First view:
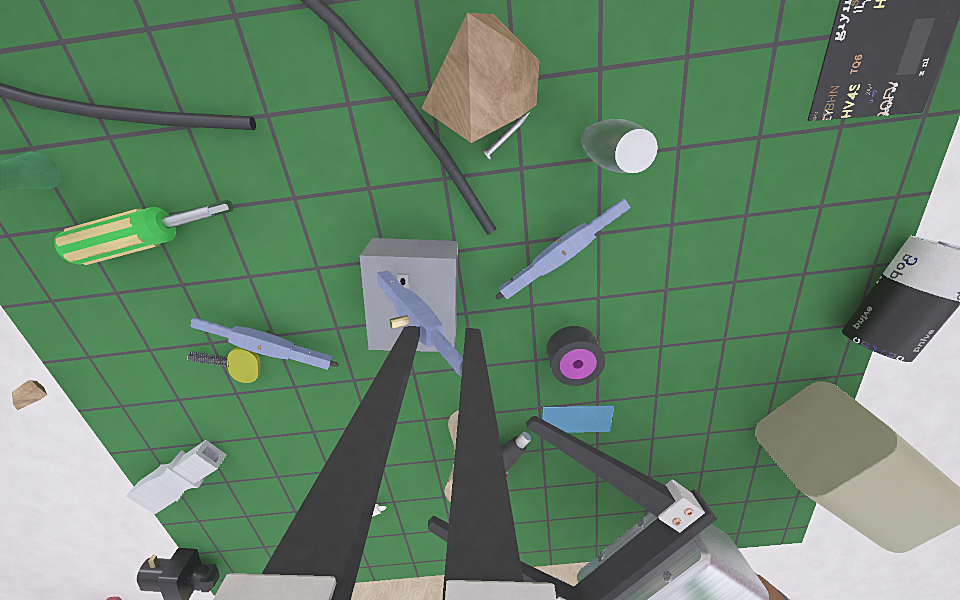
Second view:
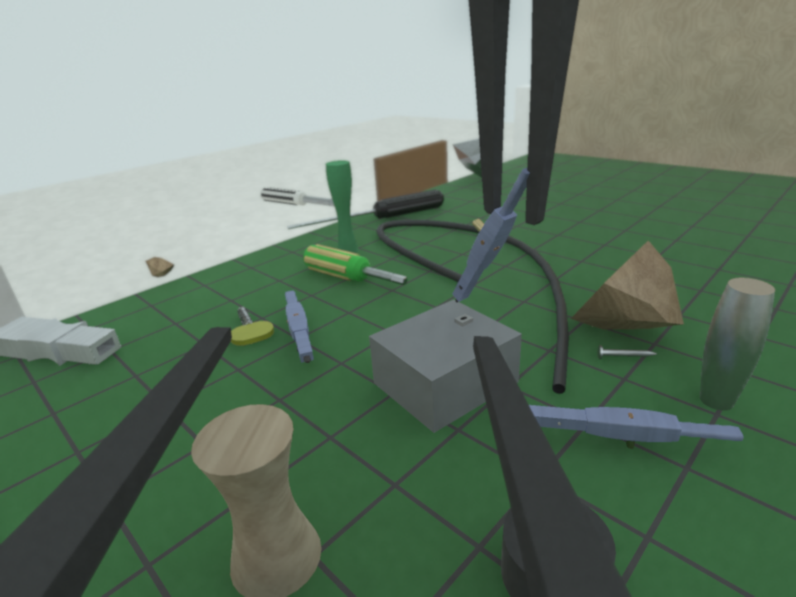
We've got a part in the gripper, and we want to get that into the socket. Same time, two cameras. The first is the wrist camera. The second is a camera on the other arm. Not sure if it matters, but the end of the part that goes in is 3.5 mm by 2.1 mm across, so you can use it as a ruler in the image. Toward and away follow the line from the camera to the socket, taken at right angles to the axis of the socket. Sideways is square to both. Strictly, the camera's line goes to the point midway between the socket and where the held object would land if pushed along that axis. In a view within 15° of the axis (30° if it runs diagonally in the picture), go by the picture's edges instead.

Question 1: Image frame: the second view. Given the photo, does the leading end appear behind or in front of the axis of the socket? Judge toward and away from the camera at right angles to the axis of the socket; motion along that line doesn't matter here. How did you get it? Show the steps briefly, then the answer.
The second view: leading end at [457, 301], socket at [463, 318]
The first view: leading end at [379, 273], socket at [402, 281]
Let g be the gap along the axis, d the offset away from the second view's camera, and s the offset to the right in the second view
s ≈ -3.1 mm
In the second view it looks 8.4 mm out along the axis: 0.87 g + 0.5 d = 8.4
In the first view it looks -11.3 mm across the axis (right is positive): -0.93 d + 0.36 s = -11.3
Solving: g = 3.4 mm, d = 11.0 mm
Final answer: behind

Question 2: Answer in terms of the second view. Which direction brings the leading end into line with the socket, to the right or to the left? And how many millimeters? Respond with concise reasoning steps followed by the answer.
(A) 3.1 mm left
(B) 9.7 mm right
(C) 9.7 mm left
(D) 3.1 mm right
Leading end at [457, 301], socket at [463, 318]
Gap along the axis ≈ 3.3 mm
Pushed straight in, it lands at [457, 307]
Its miss has a component of 6.4 px to the left
Scale that way ≈ 2.05 px/mm
Offset = 6.4 / 2.05 = 3.1 mm
Final answer: D

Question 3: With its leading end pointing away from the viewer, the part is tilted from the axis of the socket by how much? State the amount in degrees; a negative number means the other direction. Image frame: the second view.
24

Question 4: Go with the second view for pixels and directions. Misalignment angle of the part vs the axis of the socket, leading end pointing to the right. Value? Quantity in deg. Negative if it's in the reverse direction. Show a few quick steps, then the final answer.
Leading end at [457, 301]
50 mm back along its center line: [495, 231]
If it were straight, that would be at [456, 203]
The difference has a component of 37.8 px to the right
At about 2.33 px/mm, that's 37.8 / 2.33 = 16.2 mm
Its rear end leans asin(16.2 / 50) = 19° that way, so its leading end points to the left
Final answer: -19
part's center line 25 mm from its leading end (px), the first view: [398, 295]
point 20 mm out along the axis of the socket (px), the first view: [395, 299]
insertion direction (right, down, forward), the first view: [-0.01, -0.44, 0.90]
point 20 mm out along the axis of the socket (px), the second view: [463, 280]
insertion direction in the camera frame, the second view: [0.06, 0.88, 0.46]
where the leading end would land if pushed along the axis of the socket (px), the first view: [381, 271]

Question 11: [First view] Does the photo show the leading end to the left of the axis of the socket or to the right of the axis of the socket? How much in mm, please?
11.4 mm left

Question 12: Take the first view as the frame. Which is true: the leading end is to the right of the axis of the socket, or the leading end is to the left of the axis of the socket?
left
